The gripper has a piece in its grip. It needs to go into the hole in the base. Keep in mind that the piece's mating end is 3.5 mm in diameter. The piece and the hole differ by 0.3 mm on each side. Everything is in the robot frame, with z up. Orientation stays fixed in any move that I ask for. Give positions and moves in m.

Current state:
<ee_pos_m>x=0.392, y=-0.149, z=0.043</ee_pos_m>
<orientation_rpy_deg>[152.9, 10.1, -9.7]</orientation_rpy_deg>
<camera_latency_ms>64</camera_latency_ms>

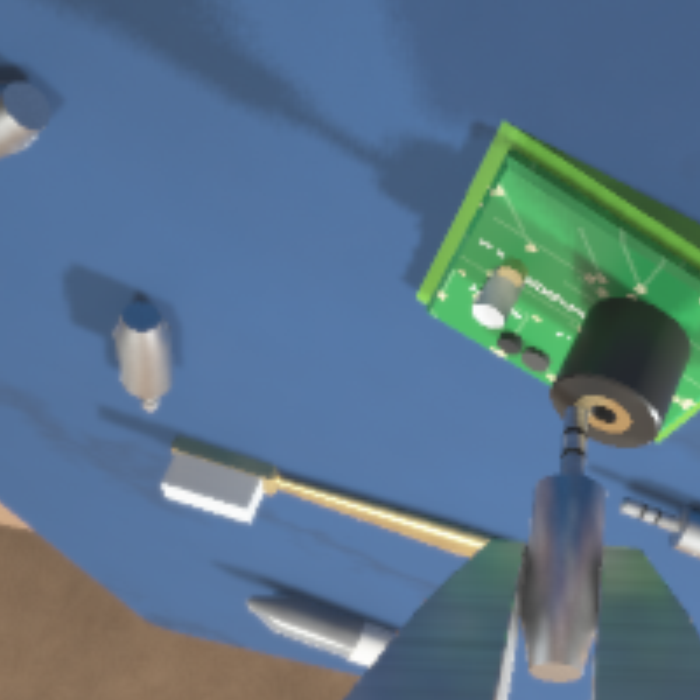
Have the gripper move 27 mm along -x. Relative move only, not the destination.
x=-0.027, y=0.000, z=0.000
